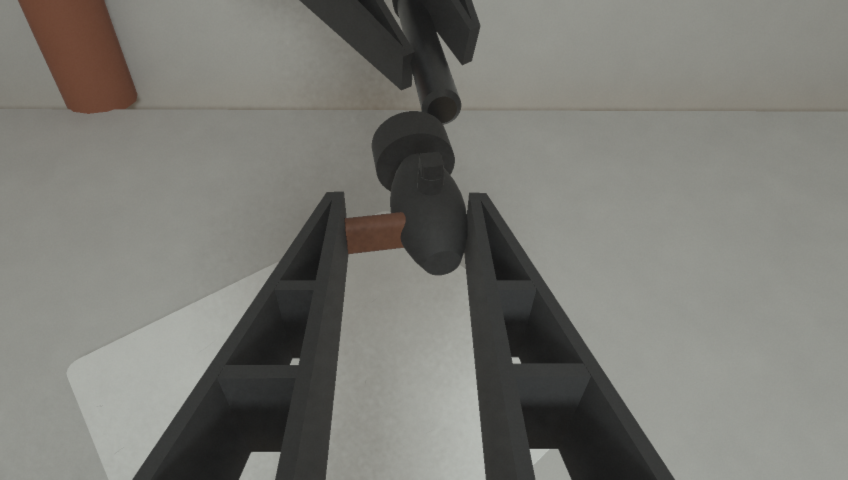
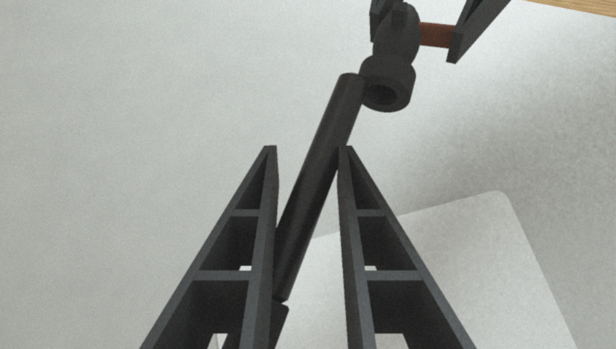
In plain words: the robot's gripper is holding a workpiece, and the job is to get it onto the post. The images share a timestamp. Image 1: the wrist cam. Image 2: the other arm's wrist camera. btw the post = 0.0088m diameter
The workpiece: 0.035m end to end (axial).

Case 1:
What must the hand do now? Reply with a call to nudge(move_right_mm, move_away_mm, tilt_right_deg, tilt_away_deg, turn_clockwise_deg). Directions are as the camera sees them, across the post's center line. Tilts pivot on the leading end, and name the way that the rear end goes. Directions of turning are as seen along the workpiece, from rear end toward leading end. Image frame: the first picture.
nudge(8.7, -5.1, -3, -5, 0)
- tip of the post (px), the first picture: [442, 110]
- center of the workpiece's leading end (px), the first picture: [409, 142]
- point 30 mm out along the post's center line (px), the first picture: [468, 197]
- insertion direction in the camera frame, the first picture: [-0.13, -0.69, 0.71]
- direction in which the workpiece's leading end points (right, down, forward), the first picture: [-0.19, -0.73, 0.65]
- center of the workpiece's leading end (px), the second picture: [381, 95]
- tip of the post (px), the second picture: [354, 79]
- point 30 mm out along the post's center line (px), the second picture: [385, 1]
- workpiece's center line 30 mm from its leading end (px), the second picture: [402, 23]
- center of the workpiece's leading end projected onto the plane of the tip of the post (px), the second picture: [379, 99]
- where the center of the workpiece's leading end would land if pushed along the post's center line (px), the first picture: [408, 139]
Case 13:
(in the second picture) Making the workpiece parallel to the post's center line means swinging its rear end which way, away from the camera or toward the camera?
toward
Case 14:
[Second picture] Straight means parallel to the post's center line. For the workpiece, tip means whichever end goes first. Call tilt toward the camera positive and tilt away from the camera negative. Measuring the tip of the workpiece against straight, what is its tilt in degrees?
+5°
